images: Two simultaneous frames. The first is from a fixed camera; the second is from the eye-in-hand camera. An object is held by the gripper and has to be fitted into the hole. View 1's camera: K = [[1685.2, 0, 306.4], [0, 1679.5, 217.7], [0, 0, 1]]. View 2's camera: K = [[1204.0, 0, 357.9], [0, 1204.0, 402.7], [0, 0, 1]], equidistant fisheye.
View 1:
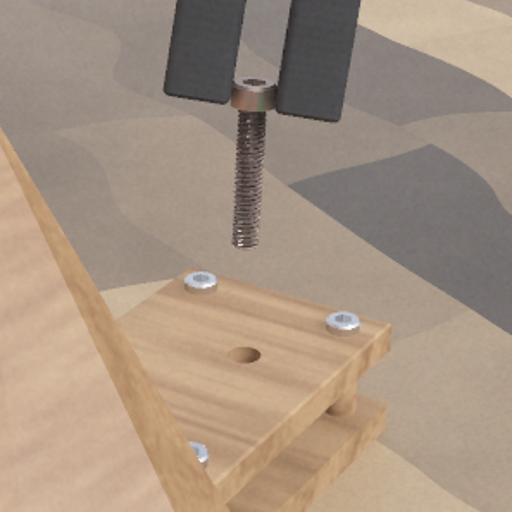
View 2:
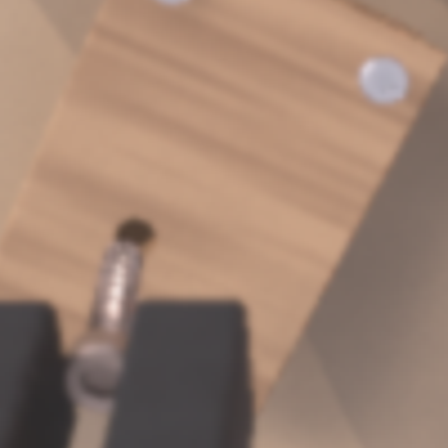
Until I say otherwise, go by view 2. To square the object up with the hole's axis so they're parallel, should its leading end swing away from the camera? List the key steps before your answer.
If it were straight, the object would be seen about 19° from end-on
It's seen about 24° from end-on
Its rear end leans 24 - 19 = 5° away from the camera, so its leading end points toward the camera
So: Yes

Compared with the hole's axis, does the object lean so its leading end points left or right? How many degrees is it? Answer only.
Right, 1 deg

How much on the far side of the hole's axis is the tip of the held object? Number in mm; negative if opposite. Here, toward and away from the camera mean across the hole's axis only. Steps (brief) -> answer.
View 2: leading end at (123, 258), hole at (135, 238)
View 1: leading end at (244, 245), hole at (244, 355)
Let g be the gap along the axis, d the offset away from view 2's camera, and s the offset to the right in view 2
s ≈ -1.0 mm
In view 2 it looks 2.0 mm out along the axis: 0.31 g + 0.95 d + 0.01 s = 2.0
In view 1 it looks 15.3 mm out along the axis: 0.87 g + 0.48 d + 0.12 s = 15.3
Solving: g = 20.2 mm, d = -4.5 mm
So: -4.5
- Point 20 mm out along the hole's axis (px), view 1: (246, 232)
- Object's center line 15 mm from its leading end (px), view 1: (250, 142)
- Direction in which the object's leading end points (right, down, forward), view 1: [-0.07, 0.94, 0.34]
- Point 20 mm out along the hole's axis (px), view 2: (127, 303)
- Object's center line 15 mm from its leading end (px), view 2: (109, 331)
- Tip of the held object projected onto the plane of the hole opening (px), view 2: (131, 199)
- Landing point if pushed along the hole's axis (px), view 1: (242, 371)

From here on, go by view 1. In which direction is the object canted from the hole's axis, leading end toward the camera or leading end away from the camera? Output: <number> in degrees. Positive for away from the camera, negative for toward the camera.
-5

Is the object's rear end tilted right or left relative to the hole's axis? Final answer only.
Right
